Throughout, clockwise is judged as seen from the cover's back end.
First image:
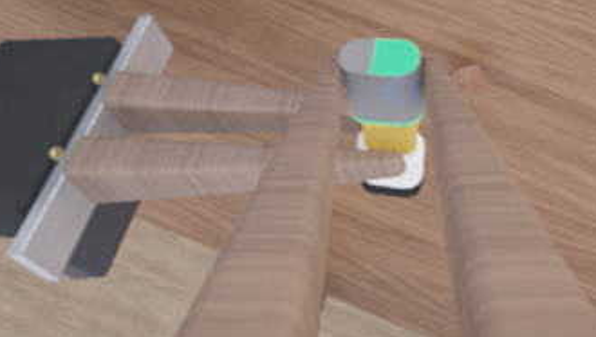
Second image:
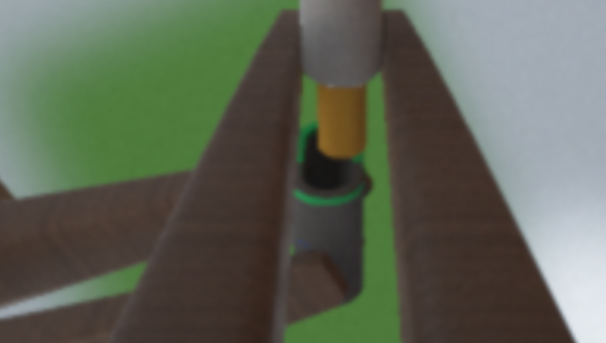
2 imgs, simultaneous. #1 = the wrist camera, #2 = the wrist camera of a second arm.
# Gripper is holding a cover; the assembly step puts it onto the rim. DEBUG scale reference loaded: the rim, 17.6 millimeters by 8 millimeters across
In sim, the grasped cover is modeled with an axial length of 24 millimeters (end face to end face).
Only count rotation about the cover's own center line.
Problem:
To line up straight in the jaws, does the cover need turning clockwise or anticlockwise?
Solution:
anticlockwise
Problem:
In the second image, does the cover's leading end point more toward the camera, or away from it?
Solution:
toward
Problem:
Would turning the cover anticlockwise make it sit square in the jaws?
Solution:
yes
